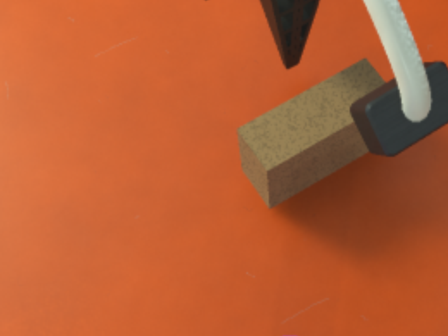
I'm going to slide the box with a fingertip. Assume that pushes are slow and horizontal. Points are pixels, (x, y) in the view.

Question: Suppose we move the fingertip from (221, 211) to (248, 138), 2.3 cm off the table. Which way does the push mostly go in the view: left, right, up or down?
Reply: up

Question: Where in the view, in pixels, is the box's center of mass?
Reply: (316, 134)

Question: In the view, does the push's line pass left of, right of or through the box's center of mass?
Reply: Left of it

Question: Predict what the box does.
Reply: It slides, and turns clockwise by about 15° (seen from above).
